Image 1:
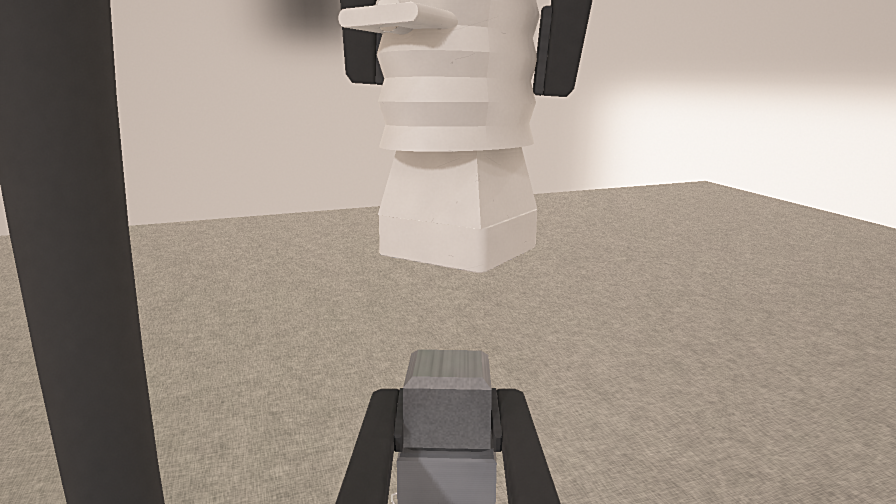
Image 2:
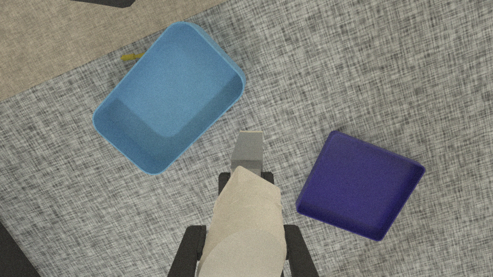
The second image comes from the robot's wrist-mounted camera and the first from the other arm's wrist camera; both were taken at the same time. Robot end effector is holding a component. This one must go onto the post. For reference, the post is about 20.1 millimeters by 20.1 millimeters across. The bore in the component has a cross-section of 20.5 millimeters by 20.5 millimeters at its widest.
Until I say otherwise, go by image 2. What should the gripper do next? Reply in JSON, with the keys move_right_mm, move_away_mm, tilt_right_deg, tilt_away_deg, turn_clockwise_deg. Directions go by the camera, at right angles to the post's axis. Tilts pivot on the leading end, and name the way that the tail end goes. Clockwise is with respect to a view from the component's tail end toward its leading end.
{"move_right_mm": -2.0, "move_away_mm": 3.5, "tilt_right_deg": 0, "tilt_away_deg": -2, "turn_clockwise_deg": -31}
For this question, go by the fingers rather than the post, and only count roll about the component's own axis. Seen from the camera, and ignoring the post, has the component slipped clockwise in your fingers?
Yes
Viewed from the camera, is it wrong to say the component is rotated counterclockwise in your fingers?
Yes
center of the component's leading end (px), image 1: (459,250)
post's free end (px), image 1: (448,362)
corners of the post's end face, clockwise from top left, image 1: (418,349), (480,350), (482,377), (412,376)
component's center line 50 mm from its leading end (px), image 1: (461,26)
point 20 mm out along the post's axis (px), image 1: (449,283)
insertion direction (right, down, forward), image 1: [-0.01, 0.98, 0.22]
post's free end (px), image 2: (245,184)
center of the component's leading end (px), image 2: (247,196)
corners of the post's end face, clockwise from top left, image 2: (233,172), (257,172), (257,195), (233,195)
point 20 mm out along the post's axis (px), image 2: (243,196)
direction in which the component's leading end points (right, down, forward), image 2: [0.05, -0.26, 0.97]
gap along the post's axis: 27.2 mm
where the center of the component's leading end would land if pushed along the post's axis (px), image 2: (249,179)
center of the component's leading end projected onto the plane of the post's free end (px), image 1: (458,357)
